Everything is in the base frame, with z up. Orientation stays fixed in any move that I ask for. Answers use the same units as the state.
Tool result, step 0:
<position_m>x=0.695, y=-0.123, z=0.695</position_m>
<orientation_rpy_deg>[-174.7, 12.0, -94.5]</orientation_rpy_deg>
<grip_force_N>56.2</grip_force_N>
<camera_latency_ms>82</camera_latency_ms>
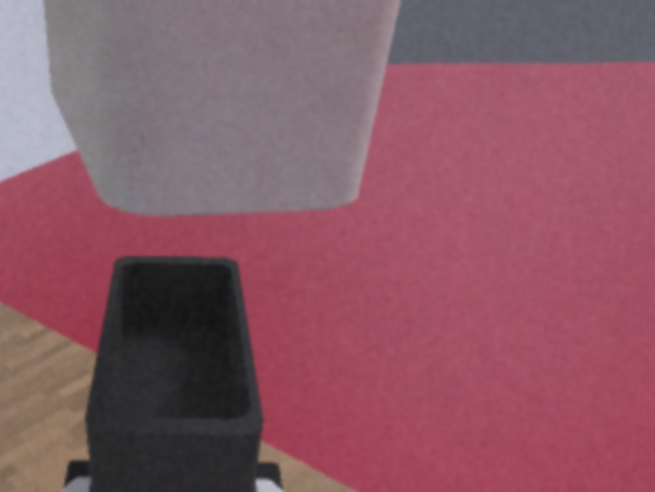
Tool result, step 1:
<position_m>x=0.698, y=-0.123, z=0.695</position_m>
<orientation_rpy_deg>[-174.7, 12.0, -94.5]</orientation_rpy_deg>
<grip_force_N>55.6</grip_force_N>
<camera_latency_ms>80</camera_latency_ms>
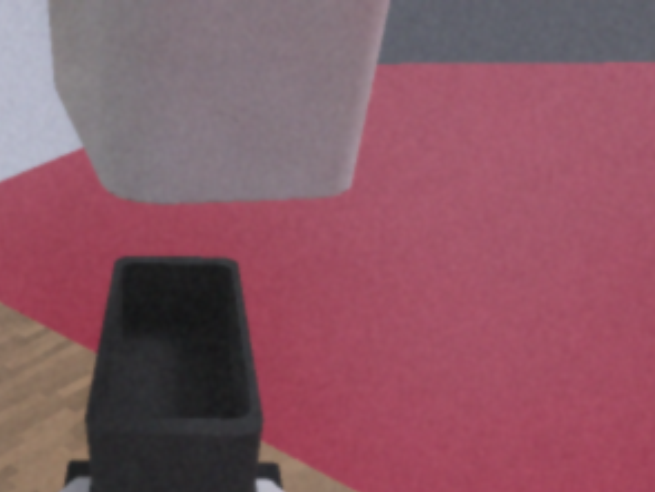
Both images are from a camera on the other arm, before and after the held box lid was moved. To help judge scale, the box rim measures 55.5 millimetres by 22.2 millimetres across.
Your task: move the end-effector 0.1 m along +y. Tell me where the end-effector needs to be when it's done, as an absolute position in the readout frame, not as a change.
x=0.698, y=-0.023, z=0.695

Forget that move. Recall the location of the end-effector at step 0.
x=0.695, y=-0.123, z=0.695
